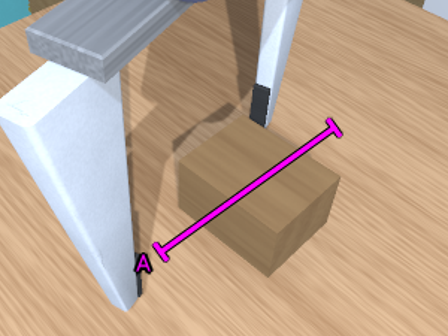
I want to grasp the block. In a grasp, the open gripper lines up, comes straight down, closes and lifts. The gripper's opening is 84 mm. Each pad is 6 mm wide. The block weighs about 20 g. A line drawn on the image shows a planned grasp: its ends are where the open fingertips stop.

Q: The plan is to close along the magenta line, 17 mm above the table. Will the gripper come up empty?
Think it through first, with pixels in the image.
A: Open fingertips: [160, 251] and [334, 127]
Way in: clear.
The fingers overlap it by 8 mm from their tips.
Width at the pads: 32 mm
Once gripped, the pads press on it head-on.
Weight: about 20 g
Center of mass: [254, 192], 1 mm horizontally from the middle of where it's gripped
The pads can hold that.
Answer: No.
